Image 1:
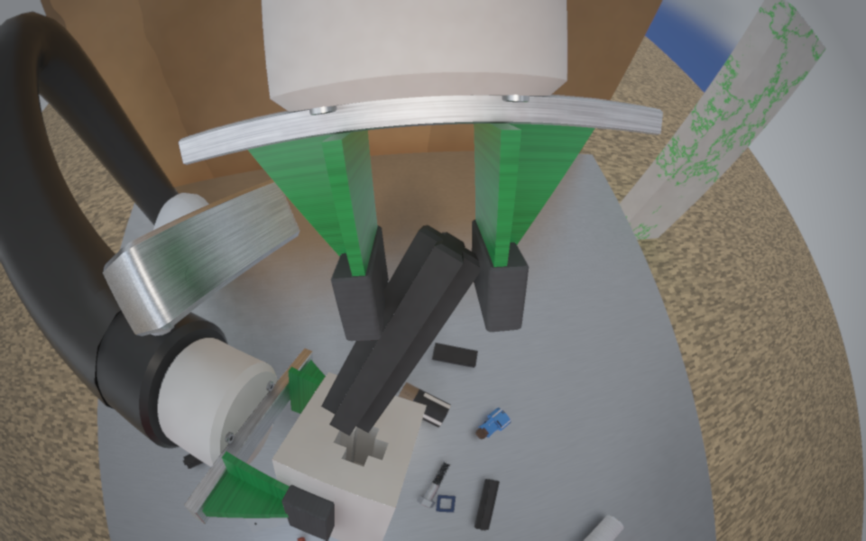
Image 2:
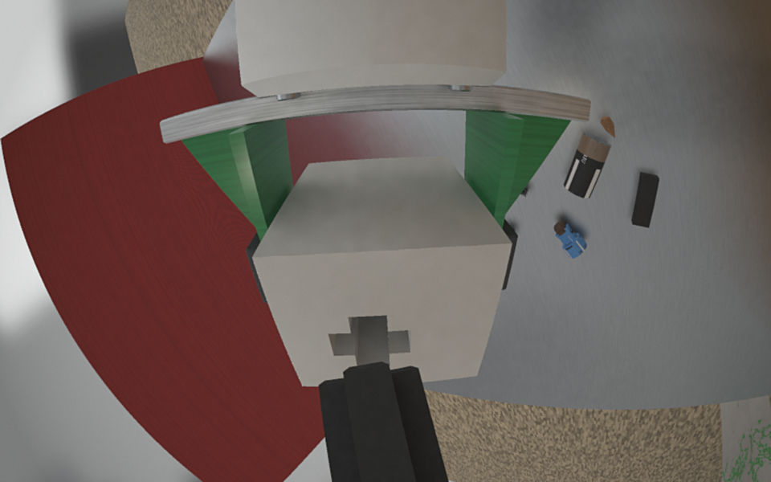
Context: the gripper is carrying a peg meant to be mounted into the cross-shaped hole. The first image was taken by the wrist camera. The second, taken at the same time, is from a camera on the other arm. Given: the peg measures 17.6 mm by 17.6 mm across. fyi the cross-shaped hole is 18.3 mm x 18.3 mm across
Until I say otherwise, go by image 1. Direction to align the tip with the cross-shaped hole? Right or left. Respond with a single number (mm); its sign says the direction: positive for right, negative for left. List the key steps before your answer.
Tip at (347, 415), cross-shaped hole at (361, 443)
Gap along the axis ≈ 13.4 mm
Pushed straight in, it lands at (345, 437)
Its miss has a component of 16.8 px left
Scale that way ≈ 2.79 px/mm
Offset = 16.8 / 2.79 = 6.0 mm
=> 6.0
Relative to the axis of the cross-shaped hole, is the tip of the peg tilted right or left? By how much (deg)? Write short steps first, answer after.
Tip at (347, 415)
50 mm back along its center line: (419, 297)
If it were straight, that would be at (362, 286)
The difference has a component of 58.6 px right
At about 3.97 px/mm, that's 58.6 / 3.97 = 14.8 mm
Its rear end leans asin(14.8 / 50) = 17° that way, so its tip points left
=> left, 17 degrees
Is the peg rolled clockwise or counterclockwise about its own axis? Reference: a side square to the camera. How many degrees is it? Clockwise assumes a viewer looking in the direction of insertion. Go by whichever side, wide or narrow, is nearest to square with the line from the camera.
counterclockwise, 3 degrees
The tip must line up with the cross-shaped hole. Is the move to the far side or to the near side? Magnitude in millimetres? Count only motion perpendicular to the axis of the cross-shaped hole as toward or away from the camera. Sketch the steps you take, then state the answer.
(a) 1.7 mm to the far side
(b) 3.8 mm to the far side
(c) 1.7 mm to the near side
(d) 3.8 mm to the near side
Image 1: tip at (347, 415), cross-shaped hole at (361, 443)
Image 2: tip at (369, 378), cross-shaped hole at (370, 344)
Let g be the gap along the axis, d the offset away from image 1's camera, and s the offset to the right in image 1
s ≈ -6.0 mm
In image 1 it looks 8.6 mm out along the axis: 0.55 g + 0.83 d + 0.04 s = 8.6
In image 2 it looks 6.4 mm out along the axis: 0.77 g - 0.2 d + 0.6 s = 6.4
Solving: g = 13.4 mm, d = 1.7 mm
=> c
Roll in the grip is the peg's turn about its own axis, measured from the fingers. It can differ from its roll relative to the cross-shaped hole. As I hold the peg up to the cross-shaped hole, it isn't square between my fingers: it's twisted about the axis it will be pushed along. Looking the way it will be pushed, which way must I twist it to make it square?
Counterclockwise
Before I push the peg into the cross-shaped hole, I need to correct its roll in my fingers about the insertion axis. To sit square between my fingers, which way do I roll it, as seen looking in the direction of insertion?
Counterclockwise
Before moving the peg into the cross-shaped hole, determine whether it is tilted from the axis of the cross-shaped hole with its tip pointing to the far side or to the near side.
near side
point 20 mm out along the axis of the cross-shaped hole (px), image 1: (366, 409)
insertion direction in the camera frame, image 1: [-0.24, 0.87, 0.44]
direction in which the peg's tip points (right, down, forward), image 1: [-0.51, 0.80, 0.31]
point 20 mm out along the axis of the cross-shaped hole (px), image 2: (371, 423)
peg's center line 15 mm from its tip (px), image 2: (384, 457)
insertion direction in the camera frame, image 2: [-0.05, -0.53, 0.84]
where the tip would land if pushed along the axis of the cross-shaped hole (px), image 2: (368, 325)
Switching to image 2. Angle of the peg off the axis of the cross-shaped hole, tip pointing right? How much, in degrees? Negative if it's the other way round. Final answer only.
-9
